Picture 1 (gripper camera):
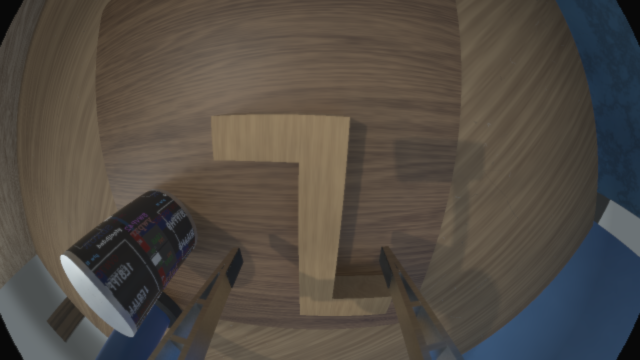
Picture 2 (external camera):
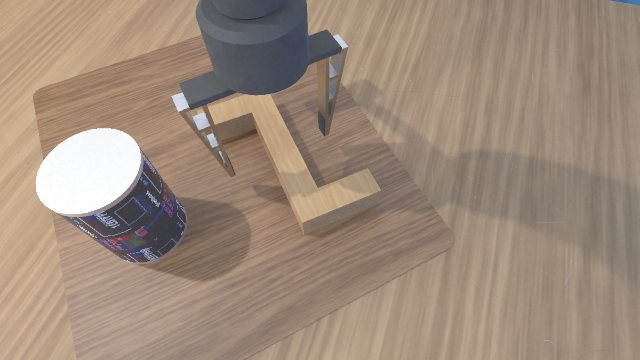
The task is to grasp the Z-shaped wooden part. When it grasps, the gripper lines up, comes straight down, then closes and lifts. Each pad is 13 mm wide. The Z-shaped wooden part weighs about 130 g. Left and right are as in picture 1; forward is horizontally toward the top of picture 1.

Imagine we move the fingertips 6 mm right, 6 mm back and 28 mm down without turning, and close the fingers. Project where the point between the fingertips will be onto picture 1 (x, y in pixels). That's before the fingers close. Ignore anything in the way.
[318, 239]

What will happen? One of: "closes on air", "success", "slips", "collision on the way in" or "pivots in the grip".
success

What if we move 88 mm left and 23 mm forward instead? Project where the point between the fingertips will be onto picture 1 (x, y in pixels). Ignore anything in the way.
[185, 222]

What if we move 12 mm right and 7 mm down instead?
[327, 251]

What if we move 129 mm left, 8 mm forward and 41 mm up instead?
[123, 263]
